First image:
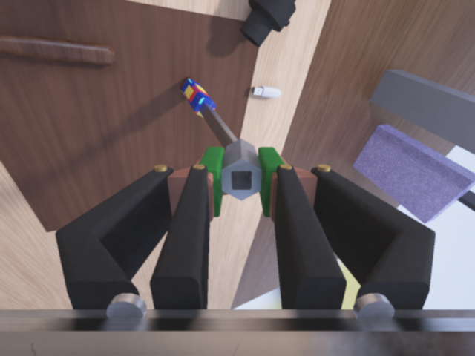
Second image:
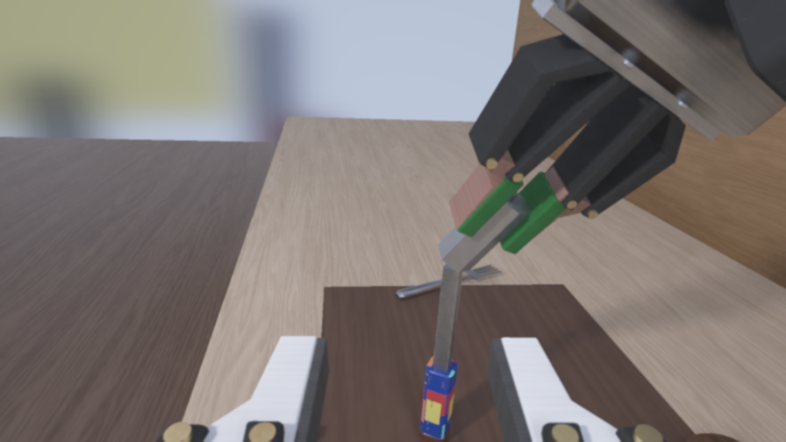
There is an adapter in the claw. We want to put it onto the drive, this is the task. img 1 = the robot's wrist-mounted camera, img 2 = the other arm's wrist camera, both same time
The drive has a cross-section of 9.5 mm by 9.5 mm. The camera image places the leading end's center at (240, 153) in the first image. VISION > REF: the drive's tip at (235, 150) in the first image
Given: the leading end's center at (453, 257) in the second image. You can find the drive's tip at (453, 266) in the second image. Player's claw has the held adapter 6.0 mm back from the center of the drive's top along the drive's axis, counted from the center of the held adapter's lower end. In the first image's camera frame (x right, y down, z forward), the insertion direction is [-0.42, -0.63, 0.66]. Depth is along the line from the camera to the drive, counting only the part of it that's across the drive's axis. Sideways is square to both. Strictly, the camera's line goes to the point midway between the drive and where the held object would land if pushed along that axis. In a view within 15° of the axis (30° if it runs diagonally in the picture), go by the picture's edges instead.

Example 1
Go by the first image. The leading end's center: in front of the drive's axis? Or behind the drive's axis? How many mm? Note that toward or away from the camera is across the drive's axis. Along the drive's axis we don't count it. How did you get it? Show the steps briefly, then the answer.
The first image: leading end at (240, 153), drive at (235, 150)
The second image: leading end at (453, 257), drive at (453, 266)
Let g be the gap along the axis, d the offset away from the first image's camera, and s the offset to the right in the first image
s ≈ 1.4 mm
In the first image it looks 3.8 mm out along the axis: 0.7 g + 0.72 d = 3.8
In the second image it looks -0.4 mm across the axis (right is positive): -0.81 d - 0.58 s = -0.4
Solving: g = 6.0 mm, d = -0.5 mm
Answer: 0.5 mm in front
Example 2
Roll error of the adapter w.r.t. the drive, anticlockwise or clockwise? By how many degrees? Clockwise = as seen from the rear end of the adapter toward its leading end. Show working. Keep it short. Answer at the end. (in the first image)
Across its leading end, its midline runs from (226, 153) to (254, 153)
Matched to the drive, that would run from (229, 145) to (251, 161)
So it's rolled about 36° anticlockwise
Answer: 36 deg anticlockwise
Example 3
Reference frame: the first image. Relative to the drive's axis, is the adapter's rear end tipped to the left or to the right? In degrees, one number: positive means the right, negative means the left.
-9
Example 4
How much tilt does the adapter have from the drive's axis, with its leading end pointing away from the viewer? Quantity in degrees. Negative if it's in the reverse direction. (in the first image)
33
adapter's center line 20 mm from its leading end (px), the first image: (240, 162)
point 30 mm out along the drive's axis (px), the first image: (255, 177)
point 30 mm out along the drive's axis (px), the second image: (459, 215)
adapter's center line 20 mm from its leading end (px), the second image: (476, 234)
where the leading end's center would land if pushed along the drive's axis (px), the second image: (452, 267)
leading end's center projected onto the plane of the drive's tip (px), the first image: (236, 149)
